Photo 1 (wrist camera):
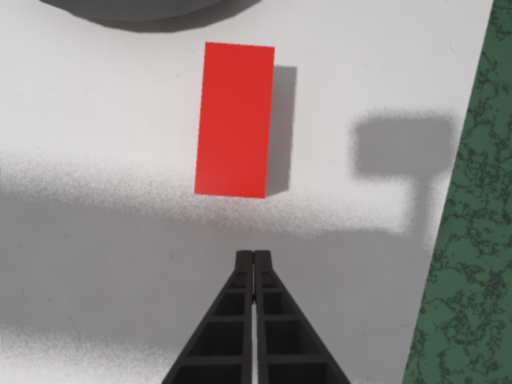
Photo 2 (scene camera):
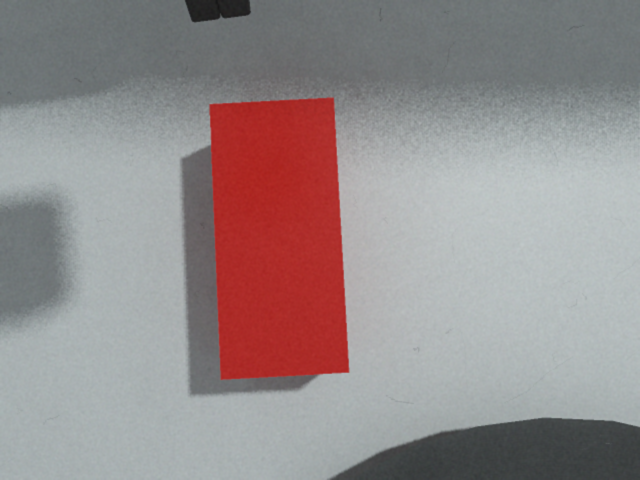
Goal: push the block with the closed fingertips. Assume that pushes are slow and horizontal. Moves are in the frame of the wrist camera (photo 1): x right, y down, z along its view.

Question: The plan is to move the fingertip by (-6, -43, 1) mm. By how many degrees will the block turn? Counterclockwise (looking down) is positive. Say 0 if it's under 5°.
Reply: 0

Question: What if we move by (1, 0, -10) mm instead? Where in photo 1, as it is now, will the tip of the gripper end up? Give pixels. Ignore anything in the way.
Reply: (255, 264)
